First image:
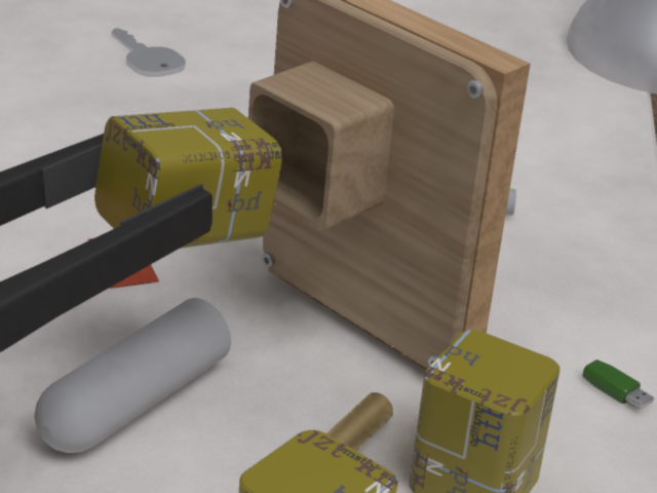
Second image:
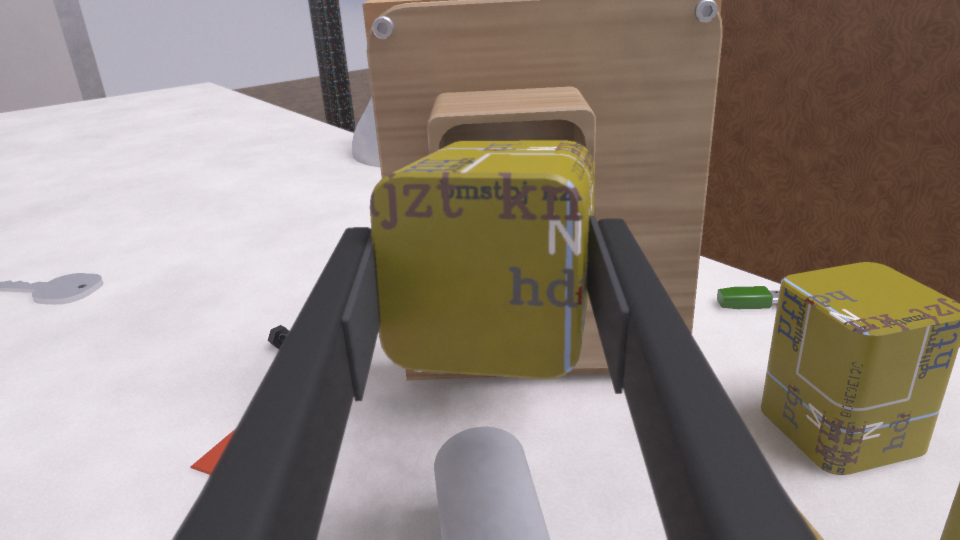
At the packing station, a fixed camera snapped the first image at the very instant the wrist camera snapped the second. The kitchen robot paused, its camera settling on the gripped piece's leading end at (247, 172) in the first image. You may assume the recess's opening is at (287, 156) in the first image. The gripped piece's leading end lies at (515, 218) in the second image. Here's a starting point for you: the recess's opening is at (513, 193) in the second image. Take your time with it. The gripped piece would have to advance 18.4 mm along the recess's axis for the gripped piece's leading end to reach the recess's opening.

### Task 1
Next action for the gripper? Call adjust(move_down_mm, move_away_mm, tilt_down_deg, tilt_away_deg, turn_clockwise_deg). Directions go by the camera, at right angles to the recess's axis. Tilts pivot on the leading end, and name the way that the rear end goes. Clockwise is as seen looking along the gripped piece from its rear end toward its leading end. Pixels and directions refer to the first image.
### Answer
adjust(0.4, 0.0, 13, -3, -1)
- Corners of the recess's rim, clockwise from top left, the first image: (253, 88), (330, 129), (321, 225), (248, 182)
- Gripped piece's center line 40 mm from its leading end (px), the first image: (141, 182)
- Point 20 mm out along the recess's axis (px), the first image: (243, 174)
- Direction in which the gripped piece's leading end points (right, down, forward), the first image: [0.80, -0.11, 0.59]
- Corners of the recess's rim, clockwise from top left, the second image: (436, 125), (586, 118), (583, 254), (447, 260)
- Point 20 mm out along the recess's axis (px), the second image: (516, 221)
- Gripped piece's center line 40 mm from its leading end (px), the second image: (481, 269)
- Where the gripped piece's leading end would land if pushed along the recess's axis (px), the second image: (512, 191)
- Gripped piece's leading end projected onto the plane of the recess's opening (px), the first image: (287, 155)
